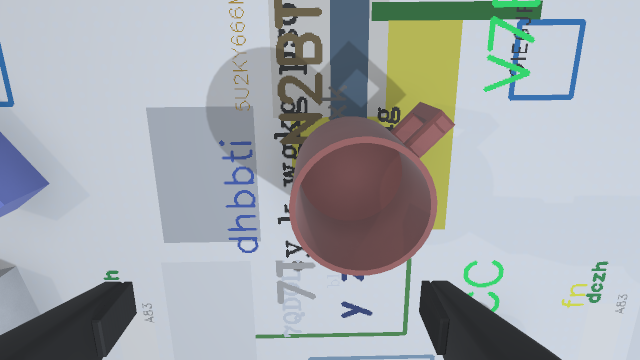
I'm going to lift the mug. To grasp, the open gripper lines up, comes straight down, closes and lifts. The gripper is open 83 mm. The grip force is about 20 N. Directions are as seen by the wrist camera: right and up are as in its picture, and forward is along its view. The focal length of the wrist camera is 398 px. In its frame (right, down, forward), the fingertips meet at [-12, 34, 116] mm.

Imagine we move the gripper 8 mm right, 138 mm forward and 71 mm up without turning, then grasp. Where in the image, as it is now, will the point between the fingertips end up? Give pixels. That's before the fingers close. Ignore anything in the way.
[313, 122]

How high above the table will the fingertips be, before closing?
34 mm

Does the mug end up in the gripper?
No
